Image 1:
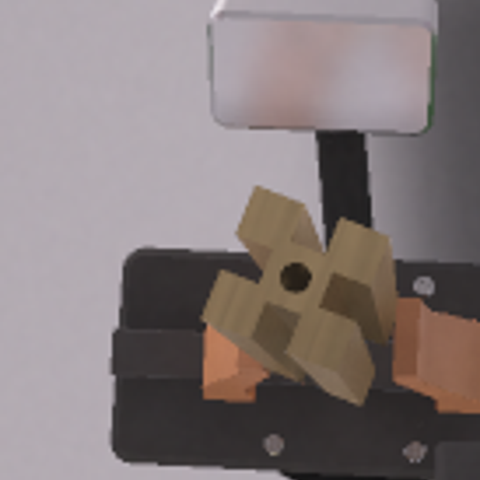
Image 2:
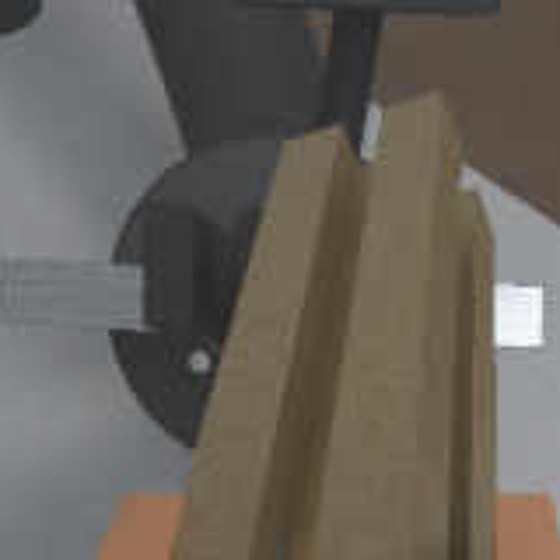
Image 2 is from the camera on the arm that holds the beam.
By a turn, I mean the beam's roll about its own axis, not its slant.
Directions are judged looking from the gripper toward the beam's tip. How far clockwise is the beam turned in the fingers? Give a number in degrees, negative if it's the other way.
-18
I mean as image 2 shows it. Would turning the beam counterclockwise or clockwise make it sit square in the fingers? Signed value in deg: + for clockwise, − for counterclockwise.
18
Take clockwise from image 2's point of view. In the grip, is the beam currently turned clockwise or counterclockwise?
Counterclockwise
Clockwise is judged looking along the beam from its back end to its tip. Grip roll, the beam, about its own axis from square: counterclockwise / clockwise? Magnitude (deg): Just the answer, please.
Counterclockwise, 18 deg
